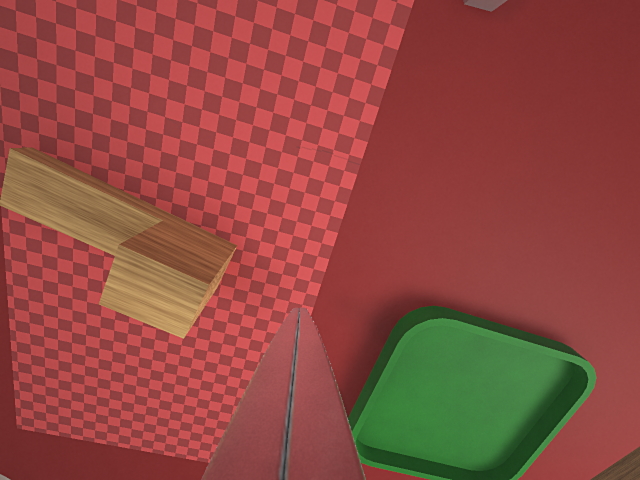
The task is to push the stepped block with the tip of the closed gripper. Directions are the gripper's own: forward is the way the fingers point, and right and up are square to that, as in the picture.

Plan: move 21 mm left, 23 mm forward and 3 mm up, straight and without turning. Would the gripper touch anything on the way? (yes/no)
no

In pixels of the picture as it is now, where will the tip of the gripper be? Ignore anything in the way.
[267, 287]
